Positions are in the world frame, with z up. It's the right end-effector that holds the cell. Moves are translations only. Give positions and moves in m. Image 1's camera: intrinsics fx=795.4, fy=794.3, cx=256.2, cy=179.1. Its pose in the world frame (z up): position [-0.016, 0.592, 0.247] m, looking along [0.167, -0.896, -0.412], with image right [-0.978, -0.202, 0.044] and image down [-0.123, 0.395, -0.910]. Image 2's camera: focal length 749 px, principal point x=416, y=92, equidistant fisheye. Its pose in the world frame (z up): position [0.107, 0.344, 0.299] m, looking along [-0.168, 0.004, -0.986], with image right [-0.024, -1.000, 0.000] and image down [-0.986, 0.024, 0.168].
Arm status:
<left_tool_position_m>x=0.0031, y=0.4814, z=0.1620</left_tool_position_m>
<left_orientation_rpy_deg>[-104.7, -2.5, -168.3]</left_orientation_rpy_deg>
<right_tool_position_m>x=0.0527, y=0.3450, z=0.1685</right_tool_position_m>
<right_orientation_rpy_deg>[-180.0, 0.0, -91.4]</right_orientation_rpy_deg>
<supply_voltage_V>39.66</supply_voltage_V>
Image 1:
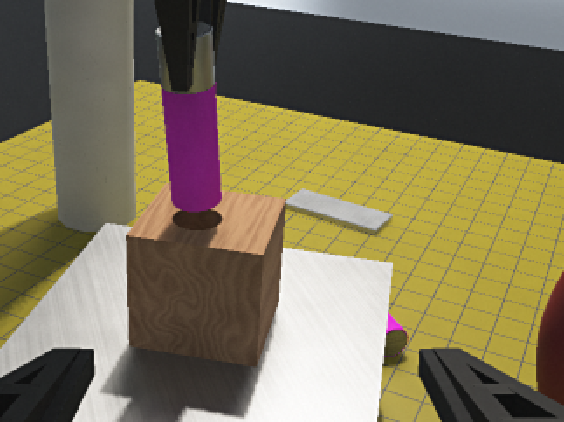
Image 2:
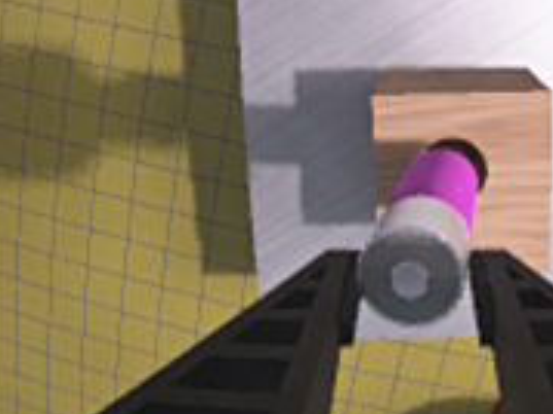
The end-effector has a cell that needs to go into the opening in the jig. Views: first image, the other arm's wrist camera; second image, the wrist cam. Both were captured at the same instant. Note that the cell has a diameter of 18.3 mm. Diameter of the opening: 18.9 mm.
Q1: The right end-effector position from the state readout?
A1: x=0.0527, y=0.3450, z=0.1685
